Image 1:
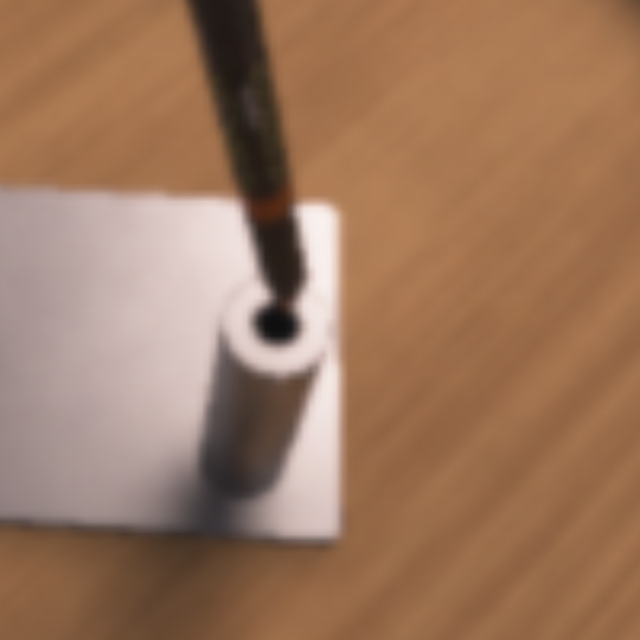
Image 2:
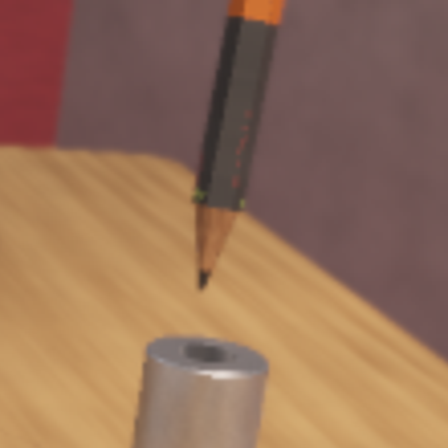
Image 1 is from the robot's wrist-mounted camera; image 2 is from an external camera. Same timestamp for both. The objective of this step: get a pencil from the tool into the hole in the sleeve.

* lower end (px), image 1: (292,311)
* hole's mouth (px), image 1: (277,323)
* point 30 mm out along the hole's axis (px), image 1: (301,232)
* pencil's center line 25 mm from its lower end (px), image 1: (276,239)
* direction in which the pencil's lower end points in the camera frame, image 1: [0.20, 0.44, 0.88]
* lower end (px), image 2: (200,290)
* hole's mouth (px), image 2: (207,353)
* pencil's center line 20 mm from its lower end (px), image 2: (228,146)
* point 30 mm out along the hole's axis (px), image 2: (239,141)
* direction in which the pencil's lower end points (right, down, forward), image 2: [-0.19, 0.98, 0.06]
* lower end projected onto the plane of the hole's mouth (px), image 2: (191,352)
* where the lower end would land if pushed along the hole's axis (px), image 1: (285,335)
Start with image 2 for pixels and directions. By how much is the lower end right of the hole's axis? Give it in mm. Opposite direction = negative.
-2.2
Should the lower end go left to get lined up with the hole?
no
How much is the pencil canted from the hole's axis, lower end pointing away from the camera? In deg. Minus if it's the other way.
-12
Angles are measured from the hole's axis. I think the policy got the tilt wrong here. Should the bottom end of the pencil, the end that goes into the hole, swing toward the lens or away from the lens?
away
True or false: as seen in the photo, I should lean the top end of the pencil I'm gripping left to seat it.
True
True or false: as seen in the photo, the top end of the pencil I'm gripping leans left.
False
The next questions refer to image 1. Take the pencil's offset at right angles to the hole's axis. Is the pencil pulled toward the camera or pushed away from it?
pulled
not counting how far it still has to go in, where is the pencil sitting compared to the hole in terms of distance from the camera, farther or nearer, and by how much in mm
nearer, 1.5 mm
